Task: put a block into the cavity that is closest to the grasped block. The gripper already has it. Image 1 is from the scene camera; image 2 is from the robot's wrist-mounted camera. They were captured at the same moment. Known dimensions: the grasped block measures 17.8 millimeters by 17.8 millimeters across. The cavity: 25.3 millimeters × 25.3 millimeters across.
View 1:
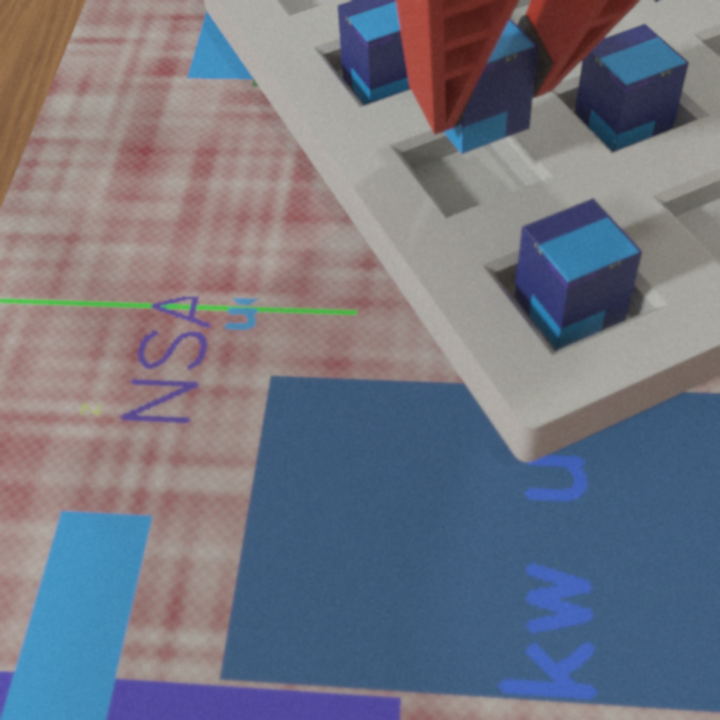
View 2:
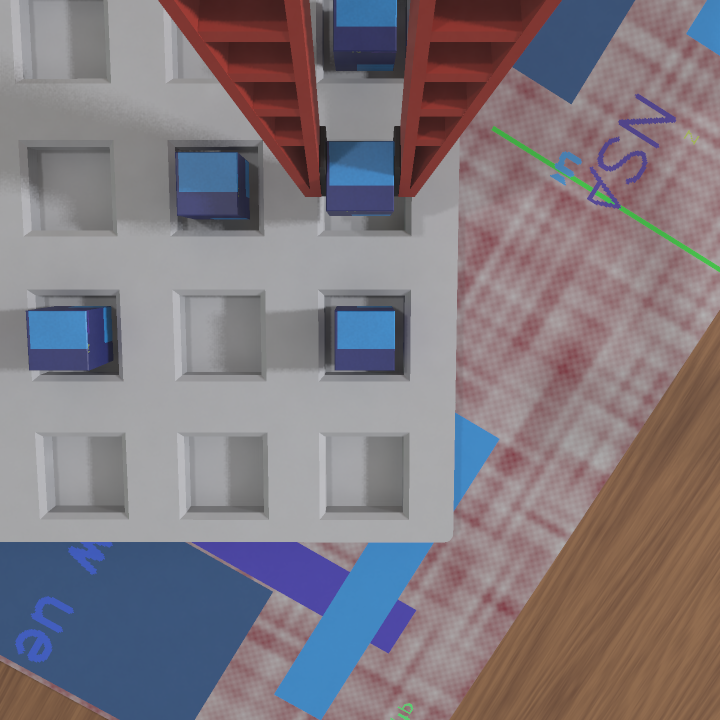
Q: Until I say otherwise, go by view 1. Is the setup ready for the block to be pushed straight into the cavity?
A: Yes. It's lined up and straight, so guide it straight in.
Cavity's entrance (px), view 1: (469, 160)
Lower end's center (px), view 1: (476, 120)
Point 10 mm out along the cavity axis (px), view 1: (471, 128)
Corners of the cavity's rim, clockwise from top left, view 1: (399, 147), (488, 114), (542, 174), (449, 211)
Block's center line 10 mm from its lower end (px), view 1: (478, 85)
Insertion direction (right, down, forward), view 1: [0.05, 0.61, 0.79]
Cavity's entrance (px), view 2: (364, 188)
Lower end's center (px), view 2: (359, 184)
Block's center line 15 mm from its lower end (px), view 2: (359, 179)
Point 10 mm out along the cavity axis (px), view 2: (364, 185)
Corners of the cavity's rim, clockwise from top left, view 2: (322, 145), (406, 145), (405, 230), (323, 230)
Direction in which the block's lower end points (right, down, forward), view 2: [0.00, -0.13, 0.99]
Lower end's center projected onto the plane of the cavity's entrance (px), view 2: (360, 188)
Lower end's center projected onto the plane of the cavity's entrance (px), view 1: (474, 158)
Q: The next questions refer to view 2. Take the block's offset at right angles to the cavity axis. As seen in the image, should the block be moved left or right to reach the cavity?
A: Right
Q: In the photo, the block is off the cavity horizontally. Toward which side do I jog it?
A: The right side
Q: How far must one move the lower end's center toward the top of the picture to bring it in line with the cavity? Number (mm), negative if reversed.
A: 0
